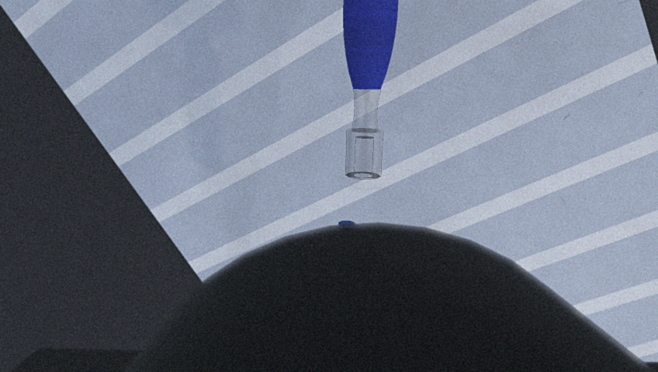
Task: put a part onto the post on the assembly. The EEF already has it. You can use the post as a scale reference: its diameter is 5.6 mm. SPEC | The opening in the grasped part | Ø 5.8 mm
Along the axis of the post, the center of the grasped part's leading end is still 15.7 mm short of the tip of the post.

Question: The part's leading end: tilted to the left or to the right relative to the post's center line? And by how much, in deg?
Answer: 0.1° right

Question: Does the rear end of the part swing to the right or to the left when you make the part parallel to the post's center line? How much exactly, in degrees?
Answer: 0.1° right

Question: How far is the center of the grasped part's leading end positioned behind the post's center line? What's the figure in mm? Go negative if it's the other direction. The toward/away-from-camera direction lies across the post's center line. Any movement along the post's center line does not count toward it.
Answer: 2.7

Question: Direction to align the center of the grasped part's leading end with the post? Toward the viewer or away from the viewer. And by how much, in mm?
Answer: 2.7 mm toward

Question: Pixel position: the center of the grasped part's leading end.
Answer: [363, 175]

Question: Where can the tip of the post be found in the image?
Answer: [346, 223]

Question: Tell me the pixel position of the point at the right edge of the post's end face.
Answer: [355, 223]

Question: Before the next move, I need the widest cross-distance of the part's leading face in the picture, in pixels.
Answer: 37

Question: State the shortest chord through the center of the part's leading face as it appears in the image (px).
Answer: 9

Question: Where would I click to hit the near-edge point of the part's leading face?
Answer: [363, 180]

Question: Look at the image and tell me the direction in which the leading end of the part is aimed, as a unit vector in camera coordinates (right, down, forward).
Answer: [-0.02, 0.96, 0.27]

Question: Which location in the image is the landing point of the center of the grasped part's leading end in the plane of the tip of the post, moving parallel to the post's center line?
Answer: [361, 221]

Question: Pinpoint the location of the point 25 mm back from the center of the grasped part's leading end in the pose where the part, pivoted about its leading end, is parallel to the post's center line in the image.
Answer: [366, 96]
